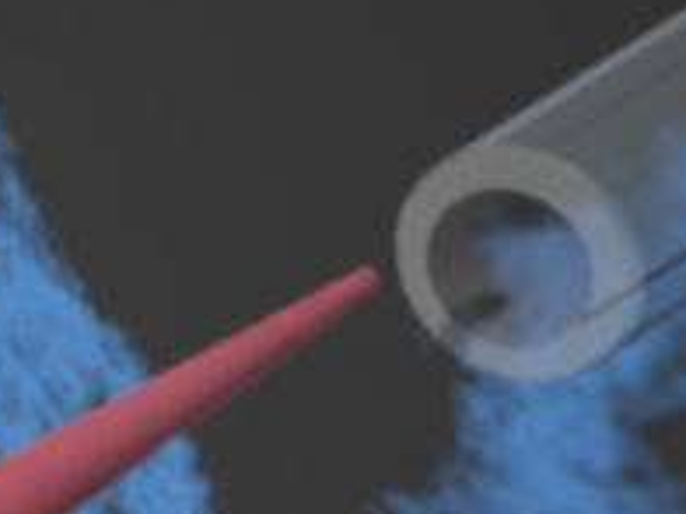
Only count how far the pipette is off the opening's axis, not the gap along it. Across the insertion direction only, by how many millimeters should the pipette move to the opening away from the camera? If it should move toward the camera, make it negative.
+0.8 mm

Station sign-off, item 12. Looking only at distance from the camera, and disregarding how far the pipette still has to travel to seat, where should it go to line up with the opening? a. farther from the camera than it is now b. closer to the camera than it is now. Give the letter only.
a

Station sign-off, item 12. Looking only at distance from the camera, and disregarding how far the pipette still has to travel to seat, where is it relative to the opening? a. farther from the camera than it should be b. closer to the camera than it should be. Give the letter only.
b

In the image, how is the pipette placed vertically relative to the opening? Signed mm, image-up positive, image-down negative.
+4.8 mm
